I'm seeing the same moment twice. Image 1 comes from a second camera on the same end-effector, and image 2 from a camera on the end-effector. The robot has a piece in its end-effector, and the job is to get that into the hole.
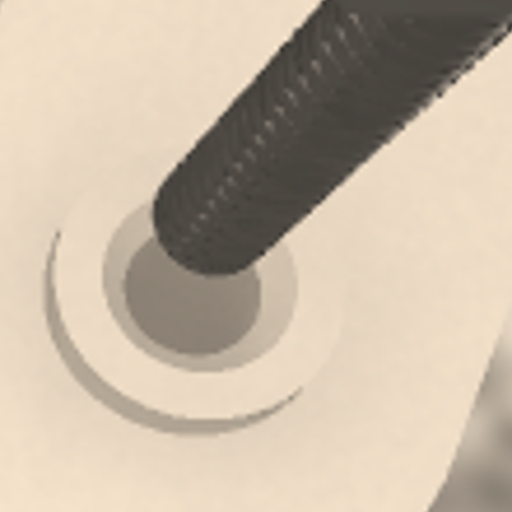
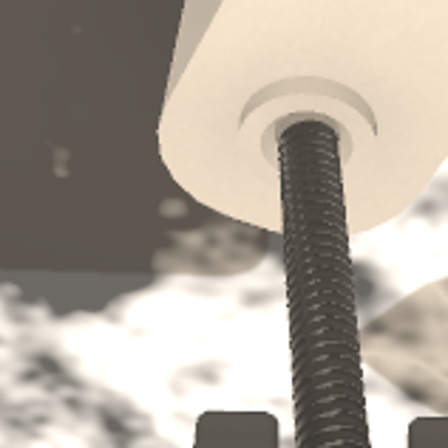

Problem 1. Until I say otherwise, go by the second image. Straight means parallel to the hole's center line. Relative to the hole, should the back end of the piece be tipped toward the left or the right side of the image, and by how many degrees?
Toward the left side, 6 degrees
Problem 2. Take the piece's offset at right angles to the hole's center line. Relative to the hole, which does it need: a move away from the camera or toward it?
away
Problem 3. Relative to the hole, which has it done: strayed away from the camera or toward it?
toward
